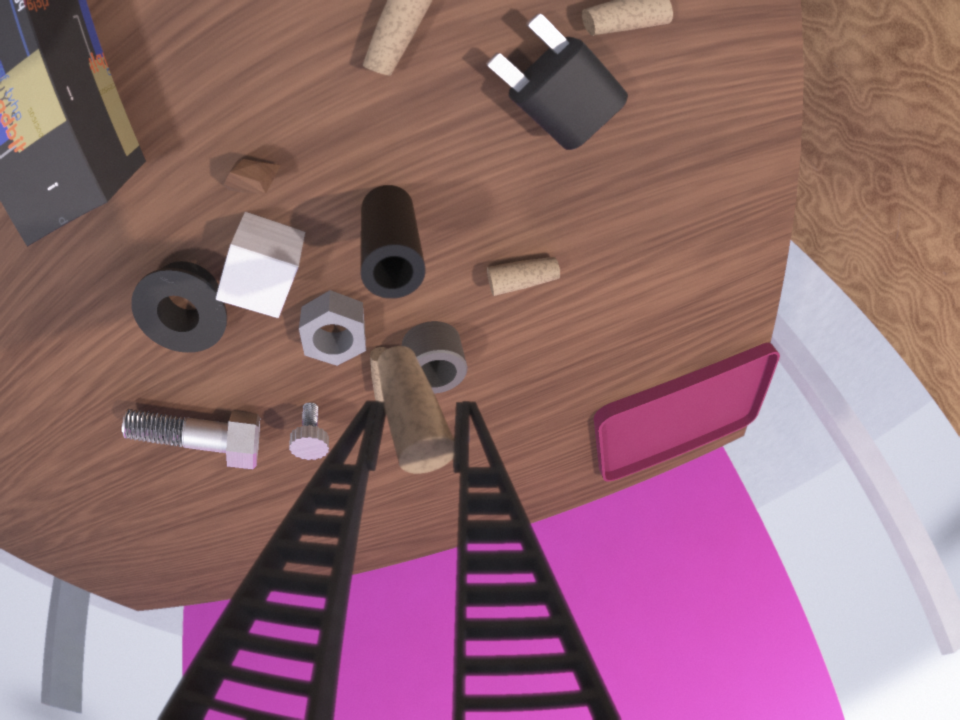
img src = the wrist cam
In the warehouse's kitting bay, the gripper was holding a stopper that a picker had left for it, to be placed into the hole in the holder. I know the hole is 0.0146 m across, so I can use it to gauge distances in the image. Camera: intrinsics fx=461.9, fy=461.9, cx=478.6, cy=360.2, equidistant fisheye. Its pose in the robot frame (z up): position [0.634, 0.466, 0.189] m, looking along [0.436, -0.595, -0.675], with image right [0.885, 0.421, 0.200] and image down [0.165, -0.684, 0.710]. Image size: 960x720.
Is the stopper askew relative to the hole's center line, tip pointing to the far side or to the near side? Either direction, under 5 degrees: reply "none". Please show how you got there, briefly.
Tip at (396, 360)
30 mm back along its center line: (423, 440)
If it were straight, that would be at (406, 445)
The difference has a component of 1.5 px to the near side
At about 2.21 px/mm, that's 1.5 / 2.21 = 0.7 mm
Its back end leans asin(0.7 / 30) = 1° that way, so its tip points to the far side
Answer: none
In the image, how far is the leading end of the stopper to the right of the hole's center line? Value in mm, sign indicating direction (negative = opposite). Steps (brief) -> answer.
Tip at (396, 360), hole at (393, 272)
Gap along the axis ≈ 41.7 mm
Pushed straight in, it lands at (388, 278)
Its miss has a component of 5.4 px left
Scale that way ≈ 2.77 px/mm
Offset = 5.4 / 2.77 = 1.9 mm
Answer: -1.9
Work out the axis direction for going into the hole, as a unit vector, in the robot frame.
[0.00, 0.00, -1.00]
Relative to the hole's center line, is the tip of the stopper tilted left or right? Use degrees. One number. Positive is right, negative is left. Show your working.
Tip at (396, 360)
30 mm back along its center line: (423, 440)
If it were straight, that would be at (406, 445)
The difference has a component of 17.0 px right
At about 3.95 px/mm, that's 17.0 / 3.95 = 4.3 mm
Its back end leans asin(4.3 / 30) = 8° that way, so its tip points left
Answer: -8
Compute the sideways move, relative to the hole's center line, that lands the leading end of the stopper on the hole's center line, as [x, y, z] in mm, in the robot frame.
[0.9, 2.8, 0.0]
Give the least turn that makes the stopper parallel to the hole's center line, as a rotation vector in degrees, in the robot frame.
[4, -7, 0]
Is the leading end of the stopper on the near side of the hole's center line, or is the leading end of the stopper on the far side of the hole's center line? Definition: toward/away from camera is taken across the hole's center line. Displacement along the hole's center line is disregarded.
Far side
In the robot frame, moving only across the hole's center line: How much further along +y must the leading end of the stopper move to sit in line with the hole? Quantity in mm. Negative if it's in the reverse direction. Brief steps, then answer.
Move right ≈ 1.9 mm, along [0.92, 0.39, 0.00]
Move to the far side ≈ -2.3 mm, along [0.39, -0.92, 0.00]
y: 1.9 × 0.39 + -2.3 × -0.92 = 2.9 mm
Answer: 2.9
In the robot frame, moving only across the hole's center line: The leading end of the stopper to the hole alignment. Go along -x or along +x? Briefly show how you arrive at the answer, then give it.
Move right ≈ 1.9 mm, along [0.92, 0.39, 0.00]
Move to the far side ≈ -2.3 mm, along [0.39, -0.92, 0.00]
x: 1.9 × 0.92 + -2.3 × 0.39 = 0.9 mm
Answer: +x
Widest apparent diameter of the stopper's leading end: 39 px
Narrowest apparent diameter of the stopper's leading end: 27 px
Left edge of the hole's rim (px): (373, 275)
